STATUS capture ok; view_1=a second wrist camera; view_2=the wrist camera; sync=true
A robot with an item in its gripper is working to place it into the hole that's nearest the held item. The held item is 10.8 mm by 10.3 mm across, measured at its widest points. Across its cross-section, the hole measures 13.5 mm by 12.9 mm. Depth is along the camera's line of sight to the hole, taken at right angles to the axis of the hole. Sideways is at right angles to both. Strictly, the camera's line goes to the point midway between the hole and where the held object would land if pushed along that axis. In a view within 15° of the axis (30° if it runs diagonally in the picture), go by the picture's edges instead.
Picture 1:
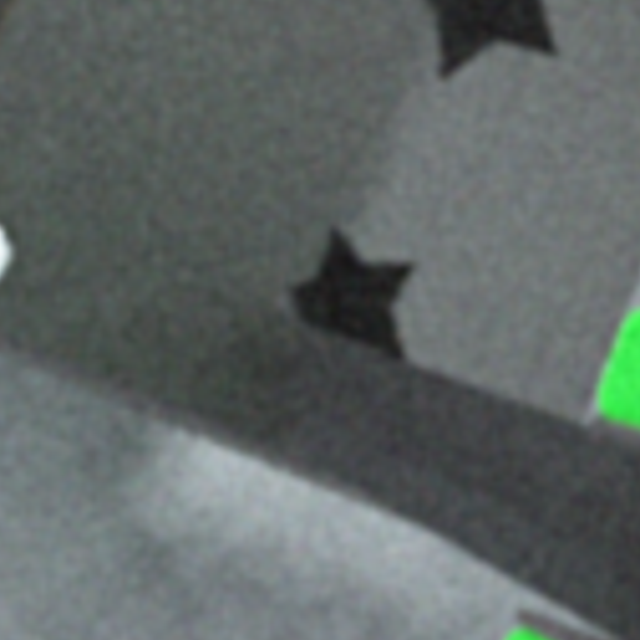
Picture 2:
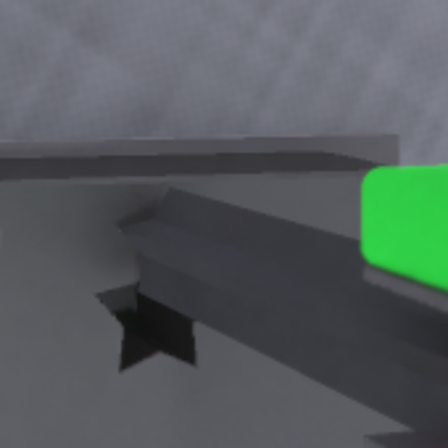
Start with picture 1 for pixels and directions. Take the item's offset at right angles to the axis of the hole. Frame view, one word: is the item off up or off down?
down
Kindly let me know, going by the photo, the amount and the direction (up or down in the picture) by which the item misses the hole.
Down, 7.5 mm
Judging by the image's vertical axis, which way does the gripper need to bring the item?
Up
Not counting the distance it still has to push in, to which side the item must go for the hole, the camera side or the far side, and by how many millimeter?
To the far side, 0.8 mm.
